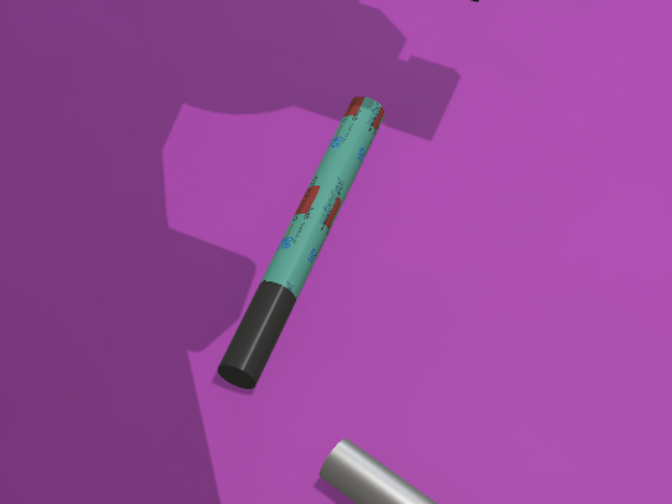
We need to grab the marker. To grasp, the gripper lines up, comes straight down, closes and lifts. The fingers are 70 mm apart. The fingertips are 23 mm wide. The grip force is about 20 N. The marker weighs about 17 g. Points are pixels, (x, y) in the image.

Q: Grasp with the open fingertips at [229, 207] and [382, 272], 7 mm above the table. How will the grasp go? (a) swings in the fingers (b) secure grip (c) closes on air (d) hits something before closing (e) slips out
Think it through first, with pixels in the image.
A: Way in: clear.
The fingers overlap it by 9 mm from their tips.
Width at the pads: 17 mm
Once gripped, the pads press on it head-on.
Weight: about 17 g
Center of mass: [305, 235], 1 mm horizontally from the middle of where it's gripped
The pads can hold that.
Answer: b
